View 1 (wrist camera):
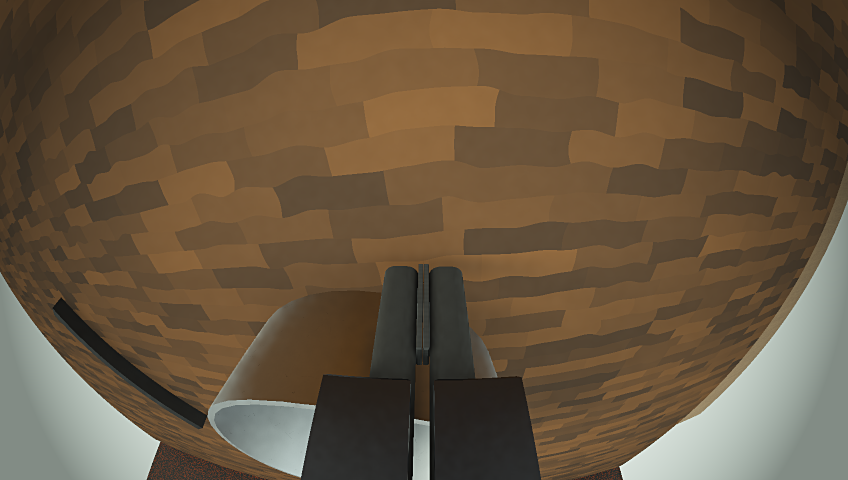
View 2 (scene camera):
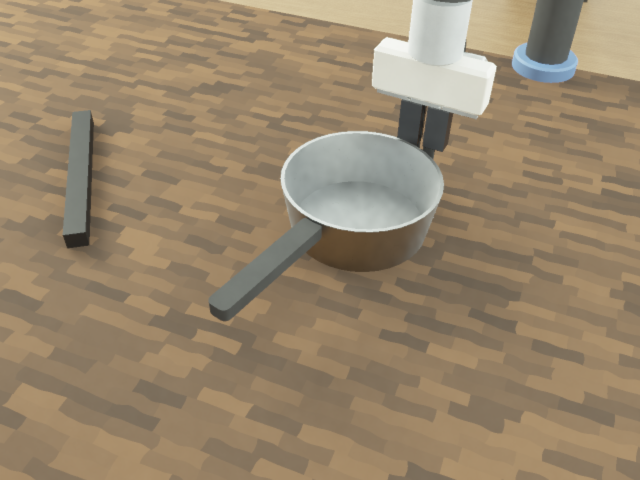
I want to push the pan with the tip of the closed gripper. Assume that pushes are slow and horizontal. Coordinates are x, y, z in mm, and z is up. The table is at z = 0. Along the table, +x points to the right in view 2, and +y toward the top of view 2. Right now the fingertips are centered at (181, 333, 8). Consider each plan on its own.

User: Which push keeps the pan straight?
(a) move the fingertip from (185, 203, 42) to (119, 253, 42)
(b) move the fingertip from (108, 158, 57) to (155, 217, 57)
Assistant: (a)

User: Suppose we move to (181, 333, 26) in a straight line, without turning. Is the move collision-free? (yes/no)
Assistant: yes
